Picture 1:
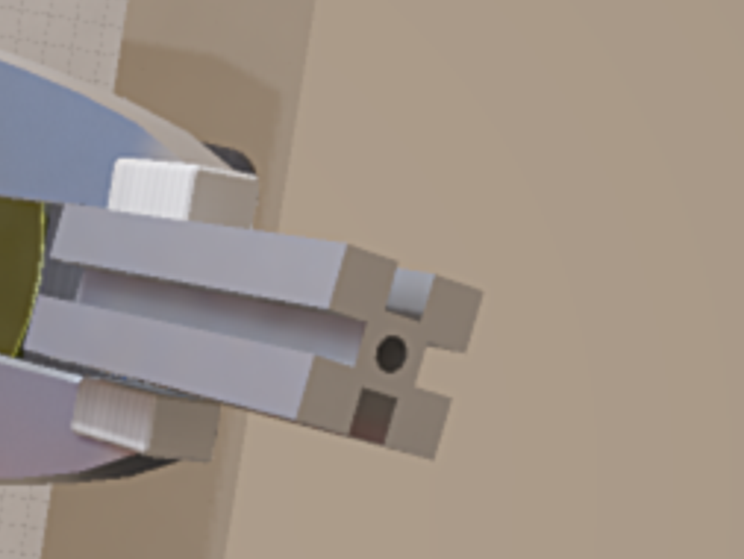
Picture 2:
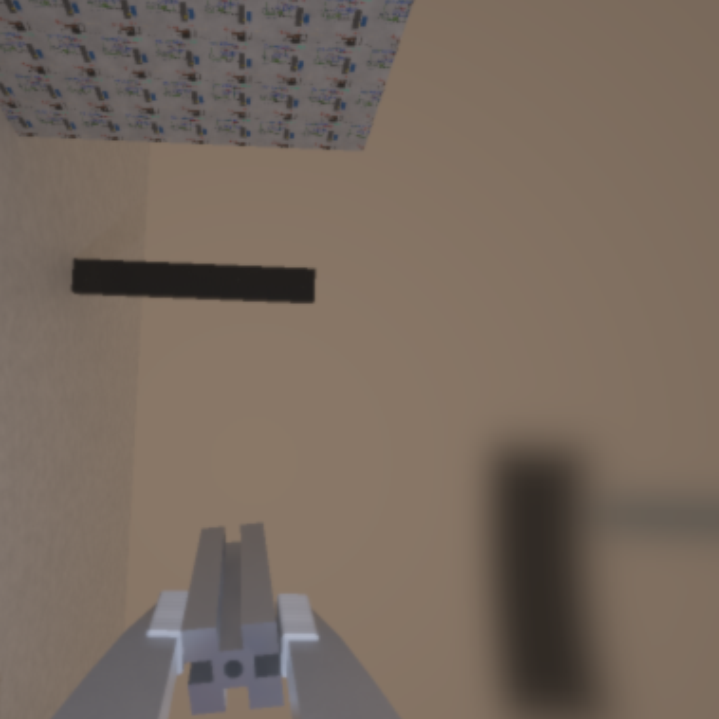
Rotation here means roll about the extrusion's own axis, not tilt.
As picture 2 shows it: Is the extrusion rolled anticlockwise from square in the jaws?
yes

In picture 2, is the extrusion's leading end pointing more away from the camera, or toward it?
away

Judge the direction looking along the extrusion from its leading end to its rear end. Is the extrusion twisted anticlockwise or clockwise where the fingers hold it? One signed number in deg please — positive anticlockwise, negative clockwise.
-7.6
